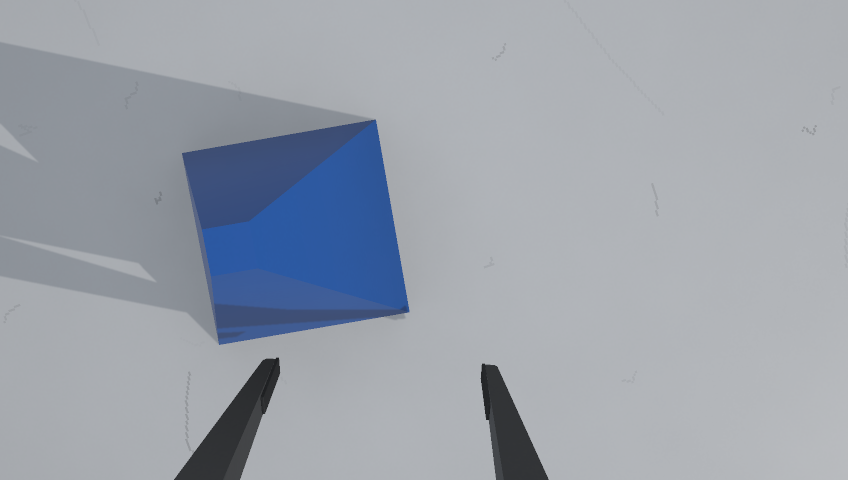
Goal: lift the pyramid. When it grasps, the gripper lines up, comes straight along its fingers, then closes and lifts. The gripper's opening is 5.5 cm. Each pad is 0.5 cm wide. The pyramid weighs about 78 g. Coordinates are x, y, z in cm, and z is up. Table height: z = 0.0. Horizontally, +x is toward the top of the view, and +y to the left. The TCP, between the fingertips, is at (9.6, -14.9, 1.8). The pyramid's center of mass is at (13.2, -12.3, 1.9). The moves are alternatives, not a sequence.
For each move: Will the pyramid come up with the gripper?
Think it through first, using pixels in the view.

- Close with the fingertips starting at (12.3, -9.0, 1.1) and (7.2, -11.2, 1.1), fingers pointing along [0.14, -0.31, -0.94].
Open fingertips: (170, 267) and (251, 442)
Their height above the table: 1.1 cm
Way in: clear.
Between the pads: nothing. They close 0.3 cm short of it.
Answer: No.

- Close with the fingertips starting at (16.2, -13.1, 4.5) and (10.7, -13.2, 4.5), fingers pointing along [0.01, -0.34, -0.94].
Open fingertips: (287, 109) and (297, 352)
Their height above the table: 4.5 cm
Way in: clear.
The fingers overlap it by 2.1 cm from their tips.
Width at the pads: 2.3 cm
Once gripped, the pads press on it about 20° from head-on.
Weight: about 78 g
Center of mass: (282, 236)
The pads can hold that.
Answer: Yes.

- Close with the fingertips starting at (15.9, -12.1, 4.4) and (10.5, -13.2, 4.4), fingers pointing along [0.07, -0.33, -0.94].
Open fingertips: (246, 120) and (299, 355)
Their height above the table: 4.4 cm
Way in: clear.
The fingers overlap it by 2.2 cm from their tips.
Width at the pads: 2.5 cm
Once gripped, the pads press on it about 20° from head-on.
Weight: about 78 g
Center of mass: (282, 236)
The pads can hold that.
Answer: Yes.

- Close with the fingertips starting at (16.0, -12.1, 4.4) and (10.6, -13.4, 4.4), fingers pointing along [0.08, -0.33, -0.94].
Open fingertips: (248, 119) and (307, 352)
Their height above the table: 4.4 cm
Way in: clear.
The fingers overlap it by 2.3 cm from their tips.
Width at the pads: 2.5 cm
Once gripped, the pads press on it about 20° from head-on.
Weight: about 78 g
Center of mass: (282, 236)
The pads can hold that.
Answer: Yes.

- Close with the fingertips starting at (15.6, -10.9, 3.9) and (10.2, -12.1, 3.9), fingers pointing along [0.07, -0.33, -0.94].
Open fingertips: (203, 138) and (255, 365)
Their height above the table: 3.9 cm
Way in: clear.
The fingers overlap it by 1.2 cm from their tips.
Width at the pads: 2.9 cm
Once gripped, the pads press on it about 20° from head-on.
Weight: about 78 g
Center of mass: (282, 236)
The pads can hold that.
Answer: Yes.
